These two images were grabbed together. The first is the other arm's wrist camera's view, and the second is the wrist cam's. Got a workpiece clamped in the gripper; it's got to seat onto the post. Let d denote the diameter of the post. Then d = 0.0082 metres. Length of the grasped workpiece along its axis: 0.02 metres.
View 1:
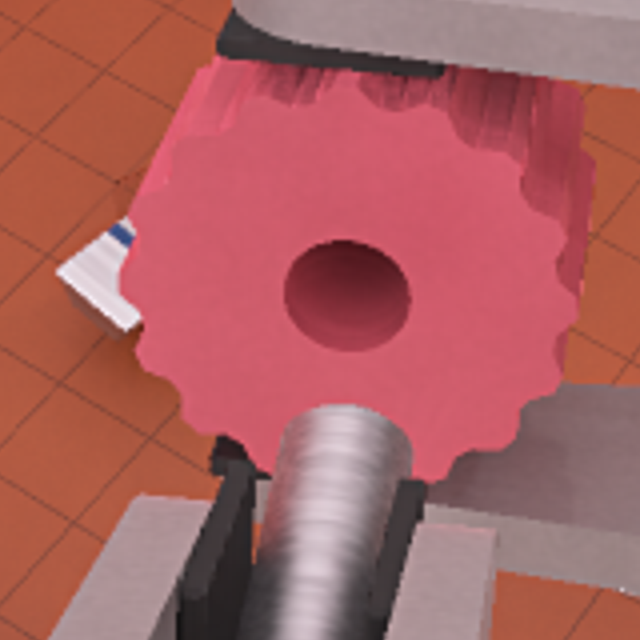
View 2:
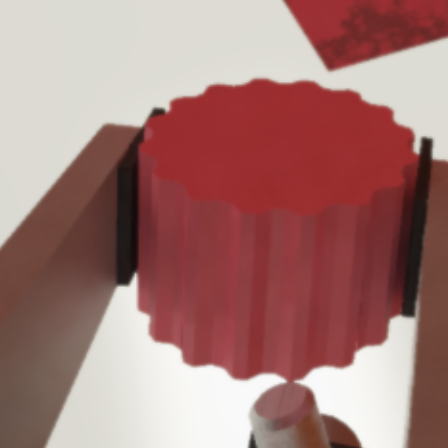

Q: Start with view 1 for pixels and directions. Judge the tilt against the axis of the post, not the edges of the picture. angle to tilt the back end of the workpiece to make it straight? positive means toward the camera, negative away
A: +17.3°

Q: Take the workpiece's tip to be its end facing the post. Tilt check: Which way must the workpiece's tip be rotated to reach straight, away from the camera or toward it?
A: The tip must be rotated 17.3° away from the camera.
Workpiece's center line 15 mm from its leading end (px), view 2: [279, 180]
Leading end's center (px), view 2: [271, 293]

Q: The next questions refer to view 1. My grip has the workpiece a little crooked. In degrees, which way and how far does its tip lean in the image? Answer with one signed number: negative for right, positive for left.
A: 2.4°

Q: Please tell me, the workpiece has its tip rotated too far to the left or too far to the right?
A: Too far to the left.

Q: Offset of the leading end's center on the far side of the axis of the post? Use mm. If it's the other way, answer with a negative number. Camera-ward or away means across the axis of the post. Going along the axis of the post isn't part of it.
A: 2.2

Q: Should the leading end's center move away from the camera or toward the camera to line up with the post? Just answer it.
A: Toward
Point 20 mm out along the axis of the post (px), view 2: [236, 256]
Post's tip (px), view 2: [280, 399]
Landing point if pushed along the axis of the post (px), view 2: [298, 384]
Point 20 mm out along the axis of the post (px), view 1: [395, 205]
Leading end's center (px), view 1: [347, 296]
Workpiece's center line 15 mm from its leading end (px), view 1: [378, 191]
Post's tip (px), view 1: [350, 436]
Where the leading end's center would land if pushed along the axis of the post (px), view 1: [314, 453]

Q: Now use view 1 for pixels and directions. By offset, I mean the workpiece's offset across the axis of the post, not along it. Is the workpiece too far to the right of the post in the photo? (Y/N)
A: N

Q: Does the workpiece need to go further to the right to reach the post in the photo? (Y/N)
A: Y
